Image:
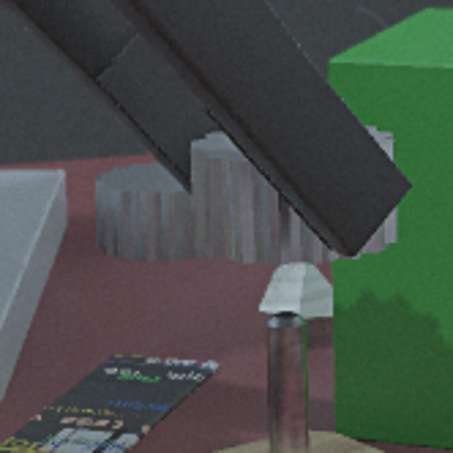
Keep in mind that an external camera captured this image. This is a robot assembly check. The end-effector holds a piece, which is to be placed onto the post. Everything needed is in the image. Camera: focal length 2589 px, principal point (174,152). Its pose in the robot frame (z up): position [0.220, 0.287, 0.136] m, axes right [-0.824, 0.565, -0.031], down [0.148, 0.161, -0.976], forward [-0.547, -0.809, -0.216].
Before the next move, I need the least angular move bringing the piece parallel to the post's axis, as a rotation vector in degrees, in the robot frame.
[-1, 0, 0]

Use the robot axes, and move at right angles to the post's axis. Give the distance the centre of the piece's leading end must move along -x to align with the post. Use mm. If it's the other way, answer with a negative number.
+0.5

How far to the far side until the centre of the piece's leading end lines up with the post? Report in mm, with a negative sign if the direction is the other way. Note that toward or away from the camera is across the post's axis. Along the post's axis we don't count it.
+3.0

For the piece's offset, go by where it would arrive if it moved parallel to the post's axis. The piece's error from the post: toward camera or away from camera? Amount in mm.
Toward camera, 3.0 mm.

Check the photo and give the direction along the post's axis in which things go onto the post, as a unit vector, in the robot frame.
[0.00, 0.00, -1.00]

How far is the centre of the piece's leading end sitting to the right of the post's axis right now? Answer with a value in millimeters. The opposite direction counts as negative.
+1.7

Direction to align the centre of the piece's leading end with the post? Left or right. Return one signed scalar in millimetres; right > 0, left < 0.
-1.7
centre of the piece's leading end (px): (295,240)
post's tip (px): (286,314)
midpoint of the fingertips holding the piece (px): (302,195)
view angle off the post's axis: 74°

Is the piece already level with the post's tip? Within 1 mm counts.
no
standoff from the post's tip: 11.9 mm
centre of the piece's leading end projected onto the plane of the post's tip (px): (297,320)
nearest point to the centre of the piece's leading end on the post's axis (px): (284,235)
